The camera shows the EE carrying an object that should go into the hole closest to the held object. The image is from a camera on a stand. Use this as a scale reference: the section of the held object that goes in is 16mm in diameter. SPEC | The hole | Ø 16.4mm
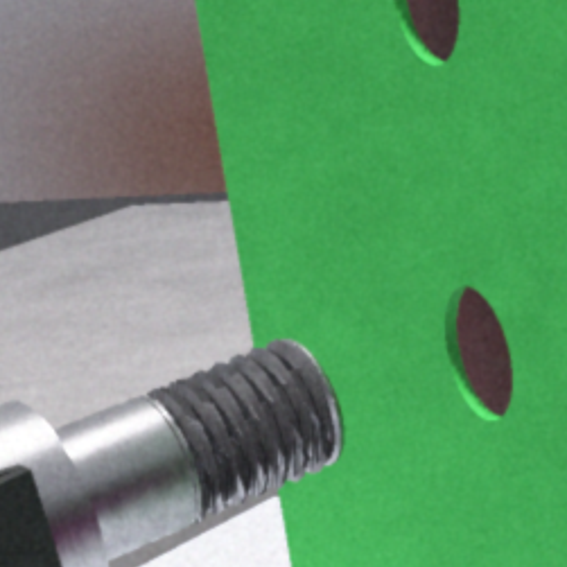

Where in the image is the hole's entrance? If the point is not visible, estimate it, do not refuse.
(478, 353)
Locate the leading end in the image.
(310, 400)
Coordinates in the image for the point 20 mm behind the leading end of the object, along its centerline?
(156, 463)
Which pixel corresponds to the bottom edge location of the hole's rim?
(495, 420)
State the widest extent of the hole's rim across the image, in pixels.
137
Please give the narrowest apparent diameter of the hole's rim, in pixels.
61
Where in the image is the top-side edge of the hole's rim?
(460, 286)
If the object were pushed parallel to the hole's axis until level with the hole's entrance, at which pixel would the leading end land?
(487, 354)
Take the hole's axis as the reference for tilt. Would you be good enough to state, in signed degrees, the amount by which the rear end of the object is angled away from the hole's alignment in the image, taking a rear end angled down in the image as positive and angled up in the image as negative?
+7°
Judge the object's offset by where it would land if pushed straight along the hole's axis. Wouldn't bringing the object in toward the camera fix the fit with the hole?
No
